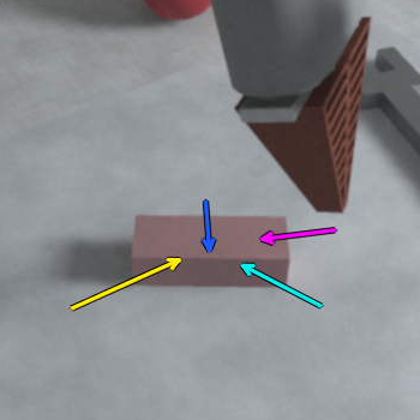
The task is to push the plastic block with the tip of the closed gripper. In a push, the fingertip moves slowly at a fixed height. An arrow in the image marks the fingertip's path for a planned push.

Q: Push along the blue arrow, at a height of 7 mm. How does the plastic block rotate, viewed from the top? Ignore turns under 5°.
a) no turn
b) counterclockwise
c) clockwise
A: a
